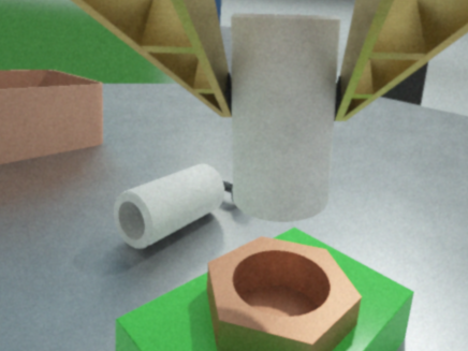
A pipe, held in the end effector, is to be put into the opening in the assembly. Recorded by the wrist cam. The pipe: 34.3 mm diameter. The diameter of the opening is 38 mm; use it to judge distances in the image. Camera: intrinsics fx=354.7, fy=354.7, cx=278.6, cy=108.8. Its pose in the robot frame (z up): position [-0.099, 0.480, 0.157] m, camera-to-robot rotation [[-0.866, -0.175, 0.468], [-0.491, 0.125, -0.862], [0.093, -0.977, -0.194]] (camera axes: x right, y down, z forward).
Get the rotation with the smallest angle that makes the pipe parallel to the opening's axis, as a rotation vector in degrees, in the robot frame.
[5, -2, 0]
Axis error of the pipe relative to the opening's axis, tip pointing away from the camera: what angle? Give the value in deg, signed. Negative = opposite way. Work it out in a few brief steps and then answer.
If it were straight, the pipe would be seen about 65° from end-on
It's seen about 61° from end-on
Its rear end leans 65 - 61 = 4° towards the camera, so its tip points away from the camera
Final answer: 4
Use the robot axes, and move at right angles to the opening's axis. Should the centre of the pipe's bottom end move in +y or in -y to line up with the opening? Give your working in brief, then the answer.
Move right ≈ 3.5 mm, along [-0.90, -0.44, 0.00]
Move away from the camera ≈ 3.0 mm, along [0.44, -0.90, 0.00]
y: 3.5 × -0.44 + 3.0 × -0.9 = -4.2 mm
Final answer: -y
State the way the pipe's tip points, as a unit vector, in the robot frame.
[-0.03, -0.09, -1.00]
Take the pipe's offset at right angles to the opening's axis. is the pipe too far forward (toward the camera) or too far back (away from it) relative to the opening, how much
too far forward, 3.0 mm
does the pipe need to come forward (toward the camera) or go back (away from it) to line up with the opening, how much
back, 3.0 mm
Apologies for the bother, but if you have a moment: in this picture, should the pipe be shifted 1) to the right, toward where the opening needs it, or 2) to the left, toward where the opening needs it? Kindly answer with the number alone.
1
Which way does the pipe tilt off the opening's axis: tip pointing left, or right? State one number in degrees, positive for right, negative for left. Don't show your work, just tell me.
4
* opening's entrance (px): [281, 278]
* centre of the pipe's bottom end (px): [280, 195]
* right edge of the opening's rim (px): [330, 285]
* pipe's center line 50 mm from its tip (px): [284, 55]
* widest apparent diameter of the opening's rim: 98 px
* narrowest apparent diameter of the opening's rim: 65 px
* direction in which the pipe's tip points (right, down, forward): [-0.02, 0.97, 0.26]
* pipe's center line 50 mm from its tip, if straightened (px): [294, 55]
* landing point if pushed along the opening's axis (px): [271, 283]
